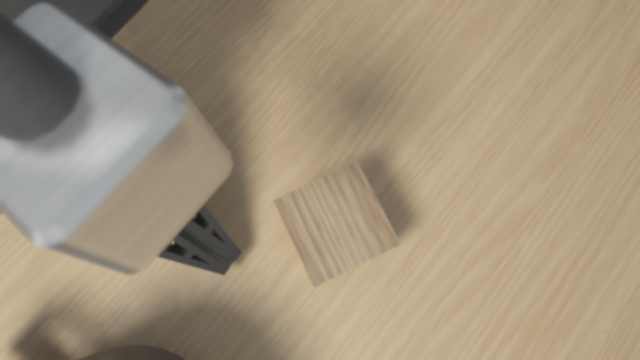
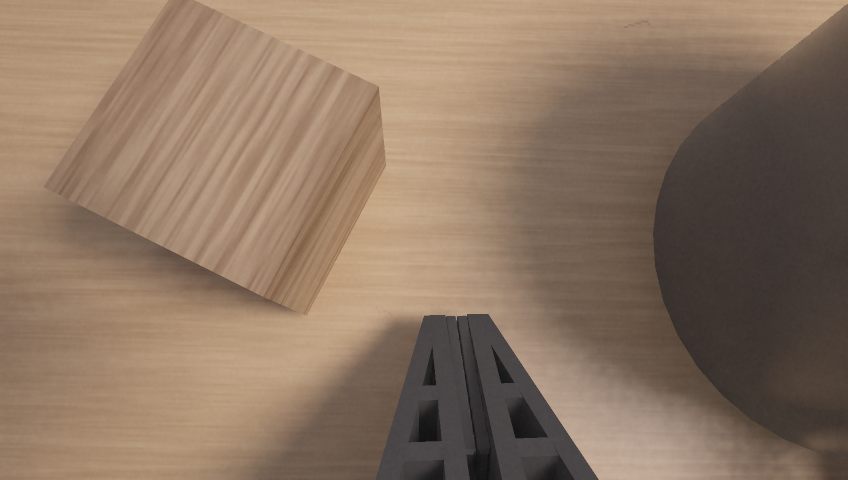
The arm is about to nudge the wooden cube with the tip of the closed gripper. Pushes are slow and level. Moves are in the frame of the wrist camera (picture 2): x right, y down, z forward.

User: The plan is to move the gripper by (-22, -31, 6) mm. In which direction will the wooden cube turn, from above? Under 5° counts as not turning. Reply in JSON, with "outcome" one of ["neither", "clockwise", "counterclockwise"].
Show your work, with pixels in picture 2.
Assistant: The push goes from (455, 332) to (347, 173).
In picture 2, it goes mostly up.
The center of mass is at (248, 174). Projected to the push's height, it's at (261, 188).
The push's line passes right of the center of mass.
Pushing up, right of the center of mass, turns it counterclockwise.
Answer: {"outcome": "counterclockwise"}
